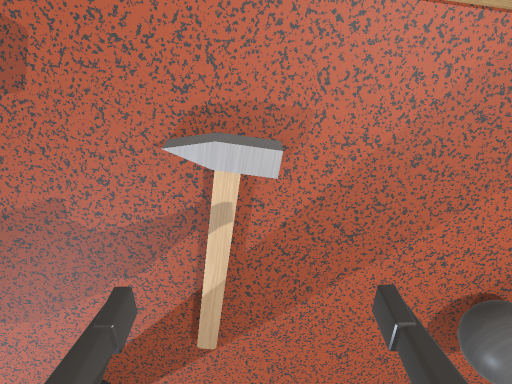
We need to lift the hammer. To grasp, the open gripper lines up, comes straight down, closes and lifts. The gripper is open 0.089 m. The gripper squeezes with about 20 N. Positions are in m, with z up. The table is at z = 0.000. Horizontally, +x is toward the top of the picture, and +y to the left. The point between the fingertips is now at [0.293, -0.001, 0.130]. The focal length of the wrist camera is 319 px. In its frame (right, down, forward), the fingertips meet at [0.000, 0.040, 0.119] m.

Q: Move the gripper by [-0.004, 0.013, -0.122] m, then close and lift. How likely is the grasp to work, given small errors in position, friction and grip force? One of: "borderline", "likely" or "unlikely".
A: likely
